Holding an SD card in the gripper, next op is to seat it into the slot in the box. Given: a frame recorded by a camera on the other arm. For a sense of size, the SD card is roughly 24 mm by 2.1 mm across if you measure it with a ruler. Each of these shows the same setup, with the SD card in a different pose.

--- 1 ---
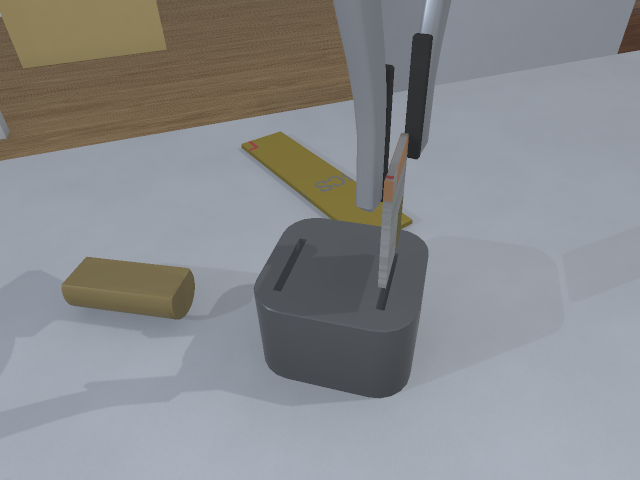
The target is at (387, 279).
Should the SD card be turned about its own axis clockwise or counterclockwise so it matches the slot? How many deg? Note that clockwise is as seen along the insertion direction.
0°

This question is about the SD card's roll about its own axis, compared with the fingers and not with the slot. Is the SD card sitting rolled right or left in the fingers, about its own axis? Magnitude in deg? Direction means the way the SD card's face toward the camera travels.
Right, 13°

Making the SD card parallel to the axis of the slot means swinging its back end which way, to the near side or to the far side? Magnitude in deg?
0°

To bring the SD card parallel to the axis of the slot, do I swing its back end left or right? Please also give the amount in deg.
0°

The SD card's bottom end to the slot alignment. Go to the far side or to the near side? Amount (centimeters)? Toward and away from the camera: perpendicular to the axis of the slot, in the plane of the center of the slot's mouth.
0.00 cm
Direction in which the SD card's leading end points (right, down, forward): [0.03, 0.79, 0.62]
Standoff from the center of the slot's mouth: 0.78 cm

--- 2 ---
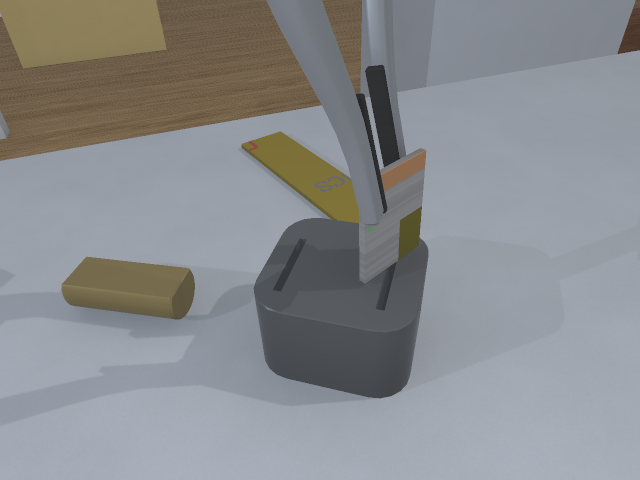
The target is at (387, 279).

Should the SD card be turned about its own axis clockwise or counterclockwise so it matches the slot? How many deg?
Counterclockwise, 31°

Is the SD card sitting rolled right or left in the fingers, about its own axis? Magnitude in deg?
Left, 25°

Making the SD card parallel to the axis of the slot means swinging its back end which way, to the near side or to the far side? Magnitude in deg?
Near side, 2°

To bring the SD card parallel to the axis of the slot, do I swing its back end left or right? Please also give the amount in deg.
Right, 2°

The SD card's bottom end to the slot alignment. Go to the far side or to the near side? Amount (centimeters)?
Near side, 0.56 cm
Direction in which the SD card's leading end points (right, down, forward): [0.06, 0.81, 0.59]
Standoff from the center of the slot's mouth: 0.16 cm

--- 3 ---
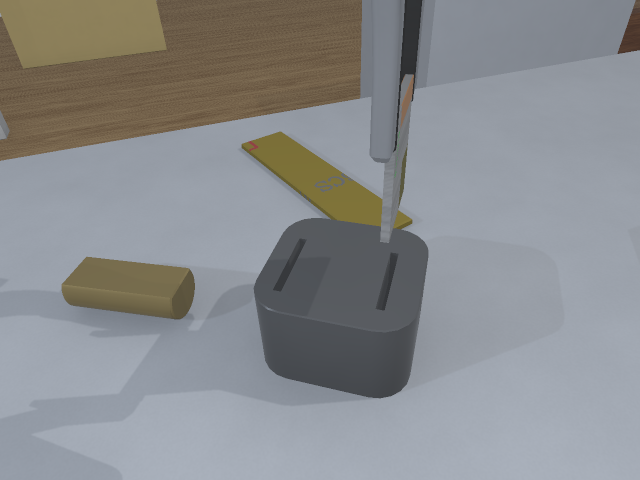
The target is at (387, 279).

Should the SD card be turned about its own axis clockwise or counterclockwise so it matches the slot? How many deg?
0°

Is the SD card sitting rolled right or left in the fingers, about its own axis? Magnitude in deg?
0°

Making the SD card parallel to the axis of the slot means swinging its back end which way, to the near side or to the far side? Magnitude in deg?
0°

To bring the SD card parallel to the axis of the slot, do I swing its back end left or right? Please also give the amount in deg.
0°

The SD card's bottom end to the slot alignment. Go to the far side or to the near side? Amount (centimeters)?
0.00 cm
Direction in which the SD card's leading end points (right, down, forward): [0.03, 0.79, 0.62]
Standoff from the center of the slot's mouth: 2.27 cm

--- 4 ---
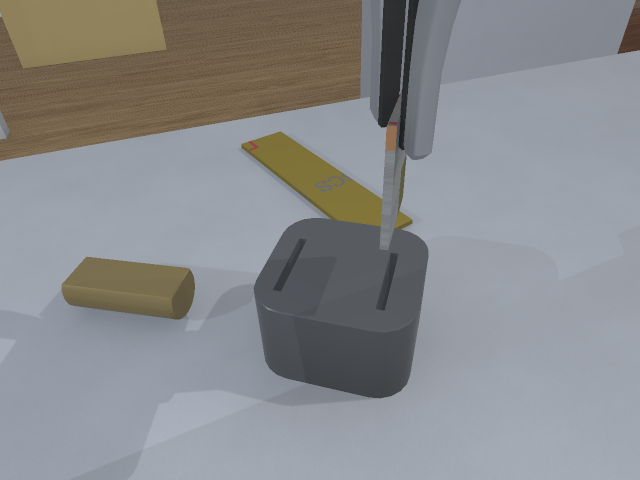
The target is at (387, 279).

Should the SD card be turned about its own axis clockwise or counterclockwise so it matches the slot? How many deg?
0°

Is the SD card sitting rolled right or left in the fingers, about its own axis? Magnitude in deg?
Left, 32°

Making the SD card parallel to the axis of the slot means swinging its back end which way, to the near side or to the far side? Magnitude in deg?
0°

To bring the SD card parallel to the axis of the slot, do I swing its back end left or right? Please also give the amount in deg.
0°

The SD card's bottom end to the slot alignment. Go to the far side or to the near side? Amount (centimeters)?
0.00 cm
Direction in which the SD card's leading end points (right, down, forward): [0.03, 0.79, 0.62]
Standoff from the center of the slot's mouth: 2.04 cm

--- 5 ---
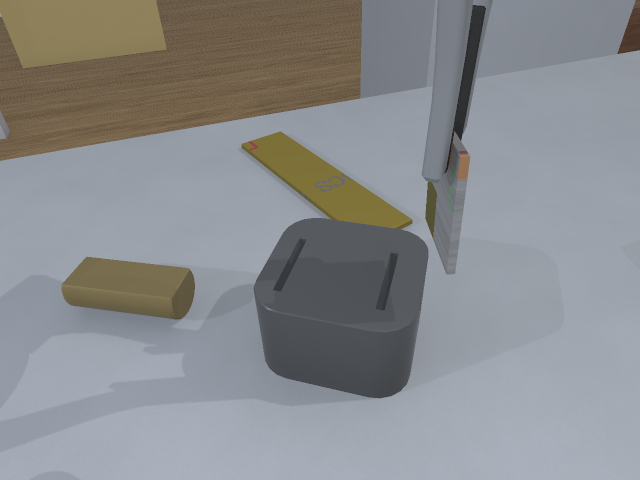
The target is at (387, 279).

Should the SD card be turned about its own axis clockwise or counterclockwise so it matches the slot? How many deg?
Clockwise, 18°

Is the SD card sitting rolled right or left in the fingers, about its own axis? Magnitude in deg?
Right, 27°

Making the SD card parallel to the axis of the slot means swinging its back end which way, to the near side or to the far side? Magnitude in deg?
0°

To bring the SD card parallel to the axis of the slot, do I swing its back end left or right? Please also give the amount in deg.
Right, 3°

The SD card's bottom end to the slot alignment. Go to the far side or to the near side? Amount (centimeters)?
Far side, 0.01 cm
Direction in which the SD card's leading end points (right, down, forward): [0.07, 0.79, 0.61]
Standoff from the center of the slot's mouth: 1.48 cm

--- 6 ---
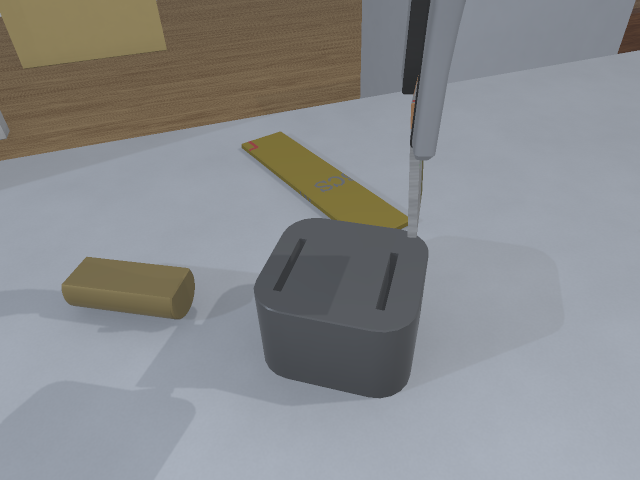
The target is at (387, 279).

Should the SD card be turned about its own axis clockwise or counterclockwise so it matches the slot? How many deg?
Clockwise, 3°

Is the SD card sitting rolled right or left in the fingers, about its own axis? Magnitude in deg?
Left, 9°

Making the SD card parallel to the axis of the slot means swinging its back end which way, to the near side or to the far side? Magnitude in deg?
Near side, 5°

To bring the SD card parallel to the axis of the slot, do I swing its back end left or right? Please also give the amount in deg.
Right, 3°

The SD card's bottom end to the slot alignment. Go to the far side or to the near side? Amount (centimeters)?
Near side, 0.12 cm
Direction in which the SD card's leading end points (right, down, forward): [0.08, 0.84, 0.54]
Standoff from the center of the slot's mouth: 2.29 cm
